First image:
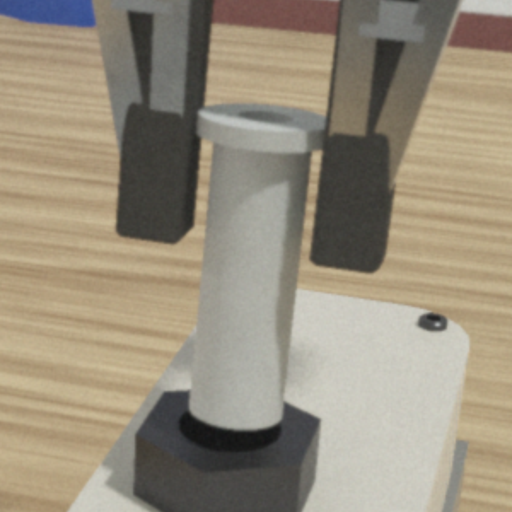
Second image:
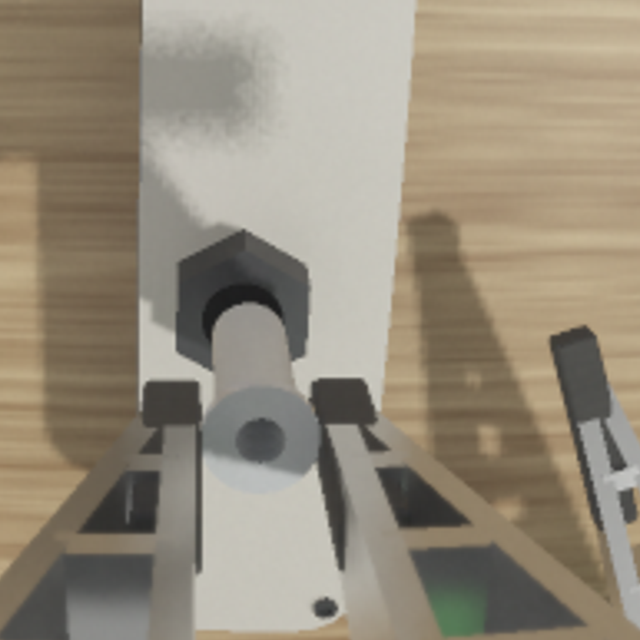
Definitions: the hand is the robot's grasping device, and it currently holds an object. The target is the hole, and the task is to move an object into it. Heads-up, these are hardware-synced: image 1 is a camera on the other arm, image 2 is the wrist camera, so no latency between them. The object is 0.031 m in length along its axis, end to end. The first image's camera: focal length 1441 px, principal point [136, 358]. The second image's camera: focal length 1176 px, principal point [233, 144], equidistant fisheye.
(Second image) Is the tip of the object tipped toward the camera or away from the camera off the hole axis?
Away

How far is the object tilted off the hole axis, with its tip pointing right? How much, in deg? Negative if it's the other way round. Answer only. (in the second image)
-1.0

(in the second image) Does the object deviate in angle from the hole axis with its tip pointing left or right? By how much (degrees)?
Left, 1.0°

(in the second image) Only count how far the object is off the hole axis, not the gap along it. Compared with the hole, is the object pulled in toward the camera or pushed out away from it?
Pushed out

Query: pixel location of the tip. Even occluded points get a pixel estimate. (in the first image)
[235, 410]

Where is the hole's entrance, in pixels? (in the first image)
[229, 426]

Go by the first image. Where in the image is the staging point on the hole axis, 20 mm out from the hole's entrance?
[241, 252]

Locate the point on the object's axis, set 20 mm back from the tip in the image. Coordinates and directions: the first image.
[254, 226]

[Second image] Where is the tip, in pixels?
[248, 338]

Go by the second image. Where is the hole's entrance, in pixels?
[242, 320]

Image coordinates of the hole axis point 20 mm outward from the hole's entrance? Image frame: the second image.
[246, 394]

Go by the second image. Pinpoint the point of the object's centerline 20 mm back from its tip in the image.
[255, 399]

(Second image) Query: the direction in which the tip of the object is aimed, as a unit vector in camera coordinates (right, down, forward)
[-0.03, -0.21, 0.98]

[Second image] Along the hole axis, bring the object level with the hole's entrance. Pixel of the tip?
[248, 328]

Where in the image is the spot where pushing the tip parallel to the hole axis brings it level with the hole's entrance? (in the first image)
[234, 432]

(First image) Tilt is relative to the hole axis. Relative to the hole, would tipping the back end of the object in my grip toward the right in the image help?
No

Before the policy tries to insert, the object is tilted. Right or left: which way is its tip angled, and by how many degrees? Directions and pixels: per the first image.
Left, 1.8 degrees
